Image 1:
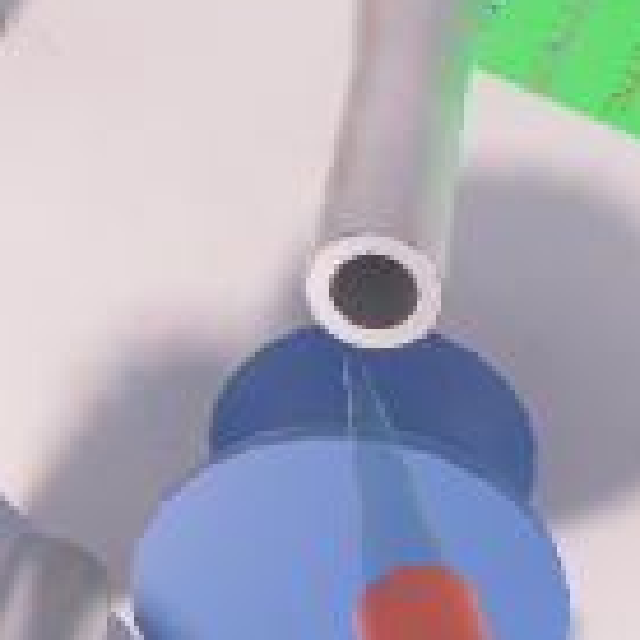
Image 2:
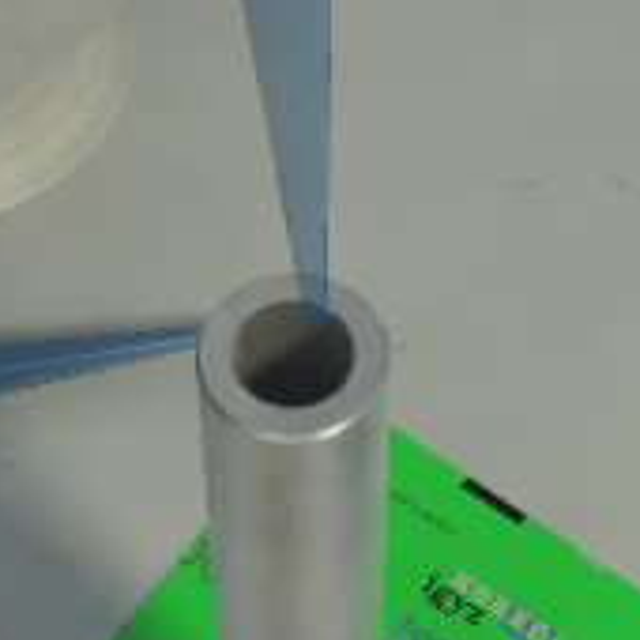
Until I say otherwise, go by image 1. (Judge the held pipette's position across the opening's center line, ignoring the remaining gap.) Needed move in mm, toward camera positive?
3 mm
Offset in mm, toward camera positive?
-3 mm
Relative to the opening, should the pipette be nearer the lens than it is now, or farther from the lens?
Nearer
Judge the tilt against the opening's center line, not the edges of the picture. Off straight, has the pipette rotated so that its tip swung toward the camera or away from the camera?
Away from the camera
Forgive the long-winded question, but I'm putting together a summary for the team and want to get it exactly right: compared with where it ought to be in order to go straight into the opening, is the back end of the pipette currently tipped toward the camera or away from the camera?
Toward
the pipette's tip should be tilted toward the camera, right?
yes
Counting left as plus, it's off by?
1 mm
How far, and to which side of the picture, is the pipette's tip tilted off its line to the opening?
11° to the left
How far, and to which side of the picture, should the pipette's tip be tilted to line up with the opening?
11° to the right
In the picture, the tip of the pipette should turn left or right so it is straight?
right
